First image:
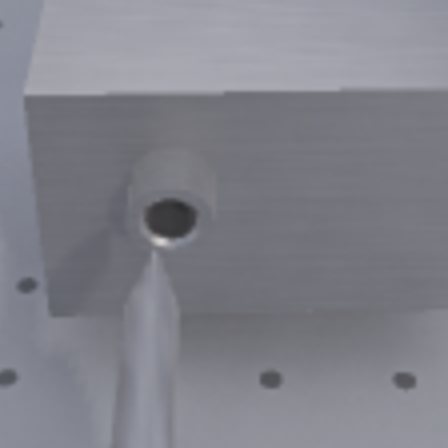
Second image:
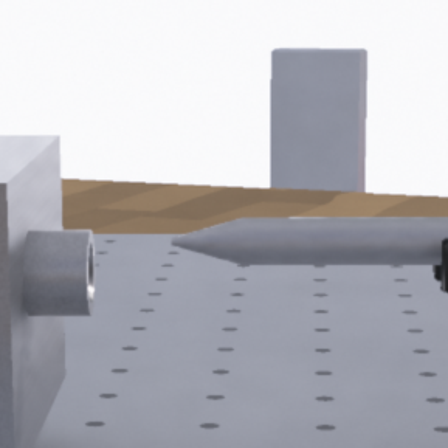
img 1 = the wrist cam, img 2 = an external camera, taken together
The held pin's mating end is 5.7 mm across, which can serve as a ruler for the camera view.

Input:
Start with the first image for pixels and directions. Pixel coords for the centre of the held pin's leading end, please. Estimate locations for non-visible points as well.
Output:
(155, 254)

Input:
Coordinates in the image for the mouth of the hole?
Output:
(170, 223)

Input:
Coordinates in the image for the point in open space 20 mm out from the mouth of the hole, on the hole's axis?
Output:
(163, 350)

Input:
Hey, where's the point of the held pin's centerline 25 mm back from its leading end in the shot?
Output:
(142, 438)

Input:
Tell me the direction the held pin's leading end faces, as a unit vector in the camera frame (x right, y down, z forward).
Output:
[-0.01, -0.50, 0.87]

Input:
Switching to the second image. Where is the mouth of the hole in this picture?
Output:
(91, 273)

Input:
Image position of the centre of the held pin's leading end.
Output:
(171, 241)

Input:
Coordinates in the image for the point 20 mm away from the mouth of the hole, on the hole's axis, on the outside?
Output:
(255, 273)

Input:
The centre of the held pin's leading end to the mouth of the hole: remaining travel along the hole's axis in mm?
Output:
10 mm

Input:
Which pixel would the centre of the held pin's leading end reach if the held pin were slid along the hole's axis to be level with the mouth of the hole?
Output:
(89, 241)

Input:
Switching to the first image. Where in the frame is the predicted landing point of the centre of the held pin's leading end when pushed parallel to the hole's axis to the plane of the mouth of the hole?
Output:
(159, 196)

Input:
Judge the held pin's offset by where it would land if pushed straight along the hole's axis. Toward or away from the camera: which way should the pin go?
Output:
Away from the camera

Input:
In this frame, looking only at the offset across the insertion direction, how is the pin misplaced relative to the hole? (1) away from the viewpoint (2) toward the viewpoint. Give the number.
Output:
2
